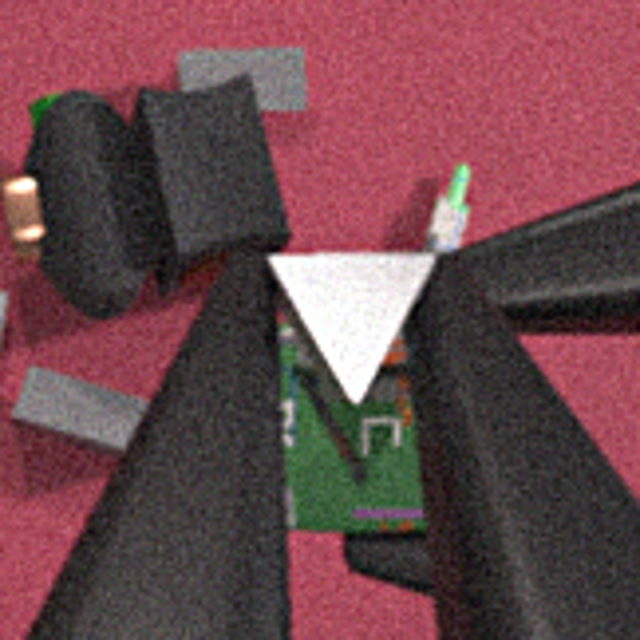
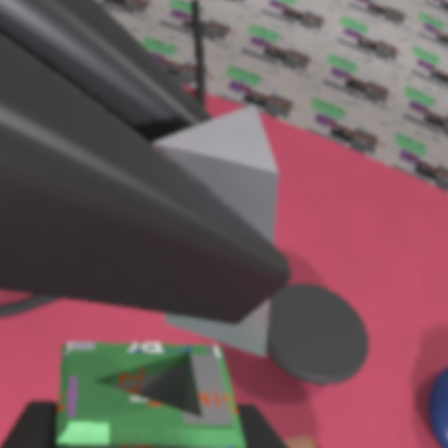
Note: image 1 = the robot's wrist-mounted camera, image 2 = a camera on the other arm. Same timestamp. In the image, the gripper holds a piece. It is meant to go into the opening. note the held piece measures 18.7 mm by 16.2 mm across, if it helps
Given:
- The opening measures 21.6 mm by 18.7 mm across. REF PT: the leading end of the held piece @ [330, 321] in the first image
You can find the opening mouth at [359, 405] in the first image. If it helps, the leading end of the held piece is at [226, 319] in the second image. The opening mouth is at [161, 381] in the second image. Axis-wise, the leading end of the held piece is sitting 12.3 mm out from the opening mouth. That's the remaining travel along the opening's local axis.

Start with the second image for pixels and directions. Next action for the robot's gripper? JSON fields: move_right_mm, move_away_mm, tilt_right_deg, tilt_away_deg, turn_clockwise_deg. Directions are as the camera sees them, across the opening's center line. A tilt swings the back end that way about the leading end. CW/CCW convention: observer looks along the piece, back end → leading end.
{"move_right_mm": -10.1, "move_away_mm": -3.5, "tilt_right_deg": 5, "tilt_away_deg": 16, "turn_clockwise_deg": 0}

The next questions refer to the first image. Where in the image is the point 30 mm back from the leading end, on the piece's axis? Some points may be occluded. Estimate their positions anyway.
[348, 308]

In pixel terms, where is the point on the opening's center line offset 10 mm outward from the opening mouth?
[346, 398]

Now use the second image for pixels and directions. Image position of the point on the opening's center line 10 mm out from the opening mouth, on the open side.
[165, 333]

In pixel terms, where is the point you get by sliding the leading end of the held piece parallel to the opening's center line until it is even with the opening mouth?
[218, 377]

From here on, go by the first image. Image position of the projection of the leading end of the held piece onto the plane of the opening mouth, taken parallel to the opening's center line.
[347, 335]
